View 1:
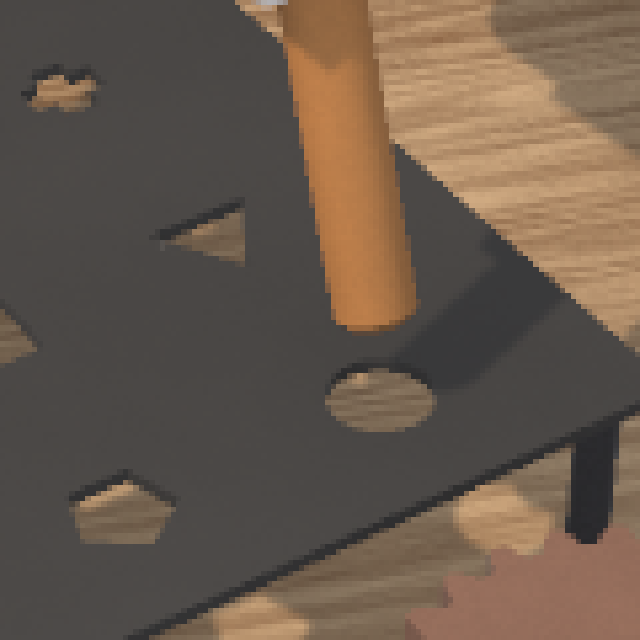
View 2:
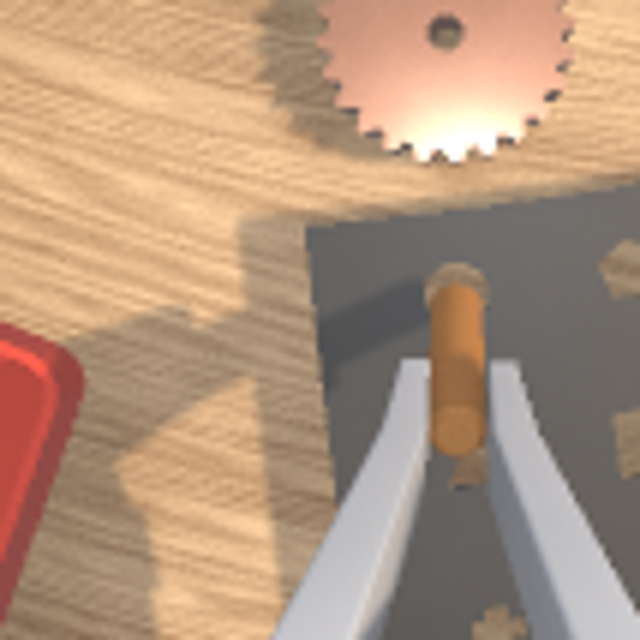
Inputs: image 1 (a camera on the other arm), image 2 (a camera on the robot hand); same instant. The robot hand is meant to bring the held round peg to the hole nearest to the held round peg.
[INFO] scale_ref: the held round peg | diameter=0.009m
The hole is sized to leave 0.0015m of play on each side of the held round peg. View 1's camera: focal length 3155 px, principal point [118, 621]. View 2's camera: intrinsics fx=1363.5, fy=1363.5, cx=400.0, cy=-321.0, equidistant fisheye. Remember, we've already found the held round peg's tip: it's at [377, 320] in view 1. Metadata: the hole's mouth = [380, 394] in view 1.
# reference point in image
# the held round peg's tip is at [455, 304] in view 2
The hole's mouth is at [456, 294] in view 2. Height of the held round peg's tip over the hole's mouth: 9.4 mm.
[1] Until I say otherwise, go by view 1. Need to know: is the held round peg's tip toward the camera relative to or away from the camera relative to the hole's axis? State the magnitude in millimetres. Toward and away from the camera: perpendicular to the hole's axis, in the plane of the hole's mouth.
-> Away, 1.1 mm
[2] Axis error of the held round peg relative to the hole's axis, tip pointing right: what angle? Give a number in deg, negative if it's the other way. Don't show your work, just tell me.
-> 10
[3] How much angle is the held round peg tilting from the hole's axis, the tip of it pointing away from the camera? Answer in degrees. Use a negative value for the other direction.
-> -17
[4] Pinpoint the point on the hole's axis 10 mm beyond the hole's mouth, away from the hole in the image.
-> [382, 323]
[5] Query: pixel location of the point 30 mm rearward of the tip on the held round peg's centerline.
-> [330, 49]
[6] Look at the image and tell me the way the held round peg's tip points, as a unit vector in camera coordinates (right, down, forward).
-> [0.20, 0.87, 0.44]
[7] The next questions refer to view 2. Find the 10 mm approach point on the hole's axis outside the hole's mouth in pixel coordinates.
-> [456, 297]
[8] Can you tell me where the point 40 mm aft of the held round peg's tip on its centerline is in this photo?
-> [456, 407]
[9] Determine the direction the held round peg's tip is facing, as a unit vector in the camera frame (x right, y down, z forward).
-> [0.03, 0.04, 1.00]
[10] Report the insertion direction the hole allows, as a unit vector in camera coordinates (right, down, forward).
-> [0.05, 0.38, 0.93]
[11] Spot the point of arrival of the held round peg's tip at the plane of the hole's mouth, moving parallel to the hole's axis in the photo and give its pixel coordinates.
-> [456, 300]
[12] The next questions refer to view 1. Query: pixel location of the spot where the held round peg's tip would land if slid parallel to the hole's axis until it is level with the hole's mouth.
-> [375, 388]
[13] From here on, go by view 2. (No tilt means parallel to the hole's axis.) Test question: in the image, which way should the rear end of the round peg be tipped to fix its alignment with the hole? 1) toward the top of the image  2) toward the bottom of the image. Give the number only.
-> 1
